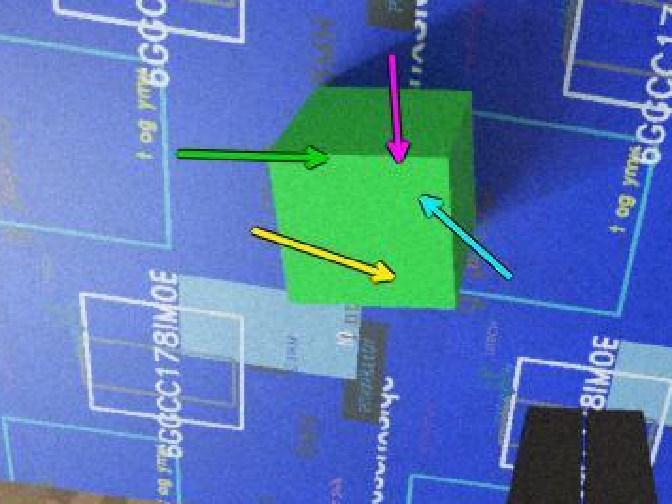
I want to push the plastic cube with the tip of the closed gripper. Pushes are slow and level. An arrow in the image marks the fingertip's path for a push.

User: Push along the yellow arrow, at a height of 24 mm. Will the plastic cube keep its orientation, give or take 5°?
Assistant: No

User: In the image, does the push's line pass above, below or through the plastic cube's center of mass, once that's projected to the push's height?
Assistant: Below it

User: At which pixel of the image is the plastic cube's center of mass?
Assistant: (383, 193)

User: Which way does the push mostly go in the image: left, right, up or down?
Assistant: right

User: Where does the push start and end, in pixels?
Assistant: From (254, 230) to (391, 276)
